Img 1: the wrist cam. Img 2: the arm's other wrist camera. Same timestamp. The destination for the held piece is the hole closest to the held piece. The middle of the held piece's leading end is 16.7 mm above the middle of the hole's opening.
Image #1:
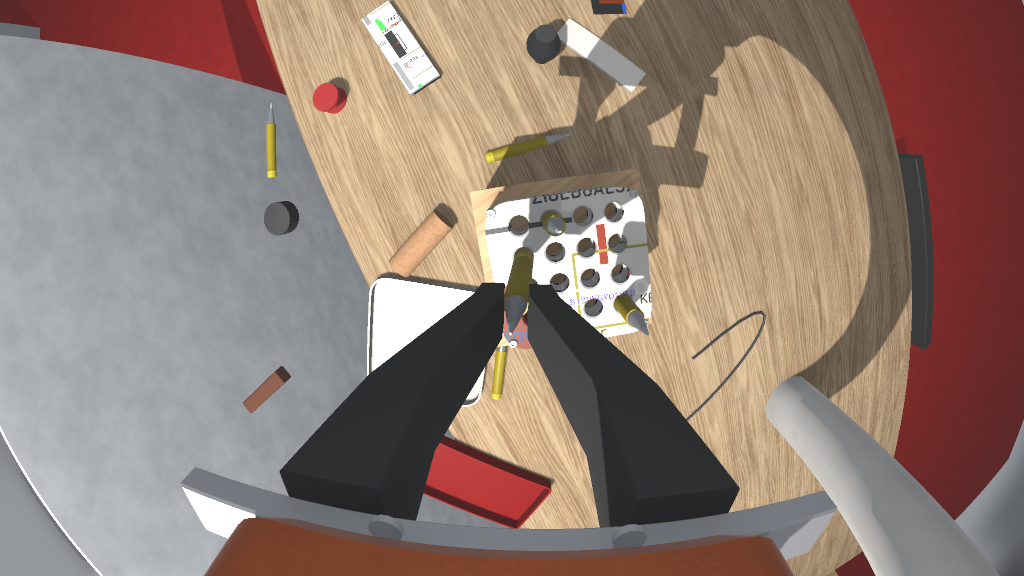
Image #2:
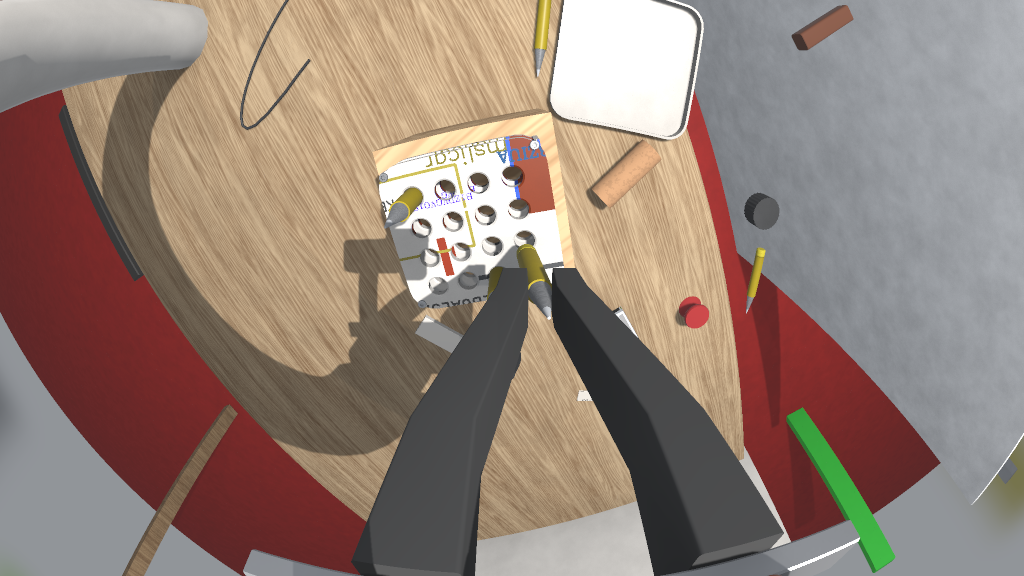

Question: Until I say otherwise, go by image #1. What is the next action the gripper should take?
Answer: Tilt the held piece's back end 4° right and 7° up in the image, pivoting on its leading end. Move the held piece 0.09 cm down in the image. Then guide it straight in.
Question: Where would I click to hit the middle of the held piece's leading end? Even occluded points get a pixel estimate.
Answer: (523, 260)
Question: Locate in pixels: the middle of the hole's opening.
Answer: (524, 257)
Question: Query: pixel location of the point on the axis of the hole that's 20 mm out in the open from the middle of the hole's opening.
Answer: (524, 263)
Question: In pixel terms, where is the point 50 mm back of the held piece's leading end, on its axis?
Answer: (517, 295)
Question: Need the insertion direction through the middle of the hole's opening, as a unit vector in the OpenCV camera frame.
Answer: [0.02, -0.26, 0.96]
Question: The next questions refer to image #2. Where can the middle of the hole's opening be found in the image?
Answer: (524, 241)
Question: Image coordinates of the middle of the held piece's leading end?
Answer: (526, 253)
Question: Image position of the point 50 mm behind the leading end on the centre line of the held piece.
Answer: (537, 283)
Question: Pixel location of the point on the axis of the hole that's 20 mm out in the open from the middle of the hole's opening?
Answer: (525, 254)
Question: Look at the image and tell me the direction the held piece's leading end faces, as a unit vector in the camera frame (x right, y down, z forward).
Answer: [-0.06, -0.35, 0.94]
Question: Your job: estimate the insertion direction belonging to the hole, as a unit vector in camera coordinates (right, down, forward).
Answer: [0.00, -0.46, 0.89]
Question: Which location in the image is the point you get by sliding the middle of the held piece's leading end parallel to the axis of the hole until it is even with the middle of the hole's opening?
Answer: (525, 242)
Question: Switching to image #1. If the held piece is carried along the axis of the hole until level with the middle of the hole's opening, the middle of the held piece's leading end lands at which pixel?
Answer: (523, 255)
